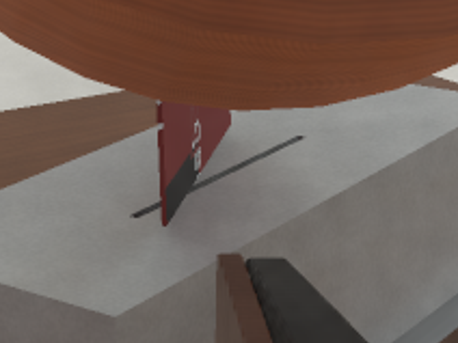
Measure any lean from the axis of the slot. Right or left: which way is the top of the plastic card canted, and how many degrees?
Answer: Left, 1.9 degrees
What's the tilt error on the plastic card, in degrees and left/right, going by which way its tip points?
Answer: 1.9° right
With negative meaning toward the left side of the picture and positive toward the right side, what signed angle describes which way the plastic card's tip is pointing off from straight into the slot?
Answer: +1.9°
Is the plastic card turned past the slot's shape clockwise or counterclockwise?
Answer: counterclockwise
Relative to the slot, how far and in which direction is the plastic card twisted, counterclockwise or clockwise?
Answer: It's twisted 21.5° counterclockwise.
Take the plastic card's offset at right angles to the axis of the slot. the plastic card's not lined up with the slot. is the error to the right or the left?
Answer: to the left
